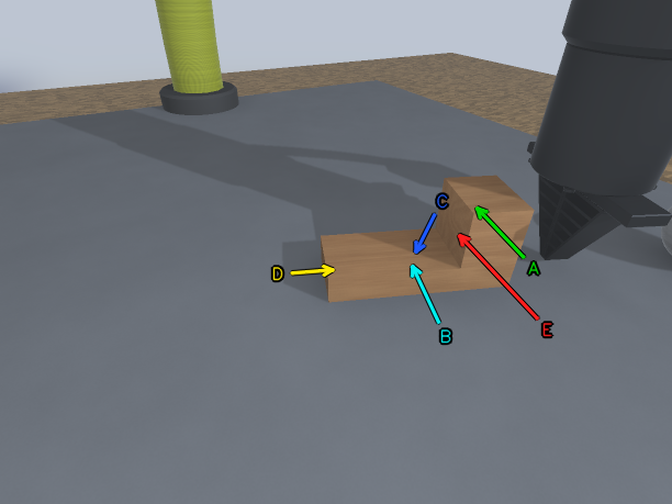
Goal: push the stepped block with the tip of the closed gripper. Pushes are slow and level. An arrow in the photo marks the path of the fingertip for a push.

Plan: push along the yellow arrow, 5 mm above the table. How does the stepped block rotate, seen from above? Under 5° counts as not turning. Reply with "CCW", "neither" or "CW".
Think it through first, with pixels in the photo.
The push goes from (292, 273) to (332, 269).
In the photo, it goes mostly right.
The center of mass is at (438, 245). Projected to the push's height, it's at (434, 261).
The push's line passes through the center of mass.
Pushing right, through the center of mass, slides it with almost no turn.
Answer: neither
